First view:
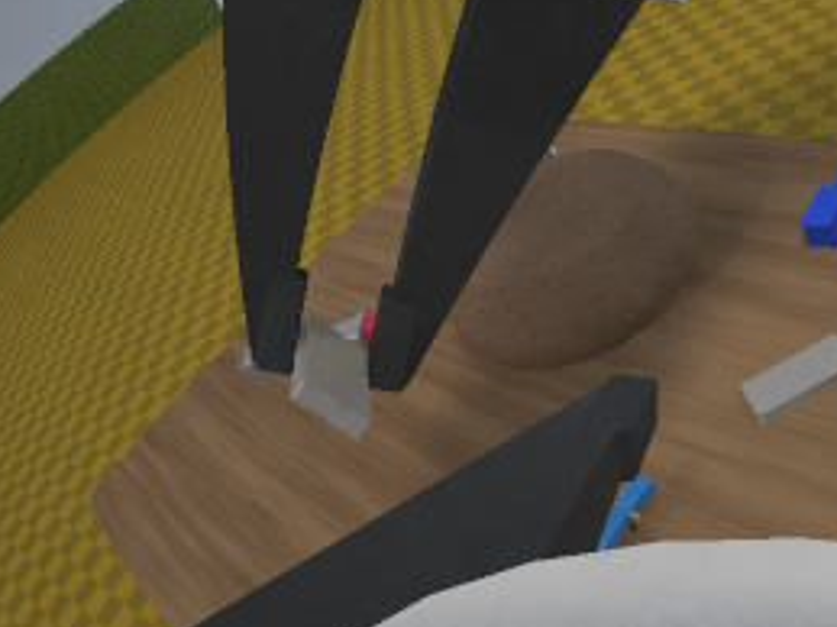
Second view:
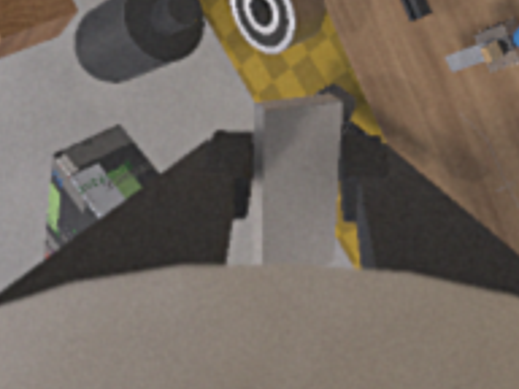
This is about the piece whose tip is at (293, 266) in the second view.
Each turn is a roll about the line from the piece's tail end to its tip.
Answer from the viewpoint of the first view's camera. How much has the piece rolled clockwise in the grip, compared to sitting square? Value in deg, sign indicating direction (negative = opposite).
26

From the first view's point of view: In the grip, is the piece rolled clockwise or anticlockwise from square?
clockwise

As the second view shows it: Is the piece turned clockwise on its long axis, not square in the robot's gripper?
no
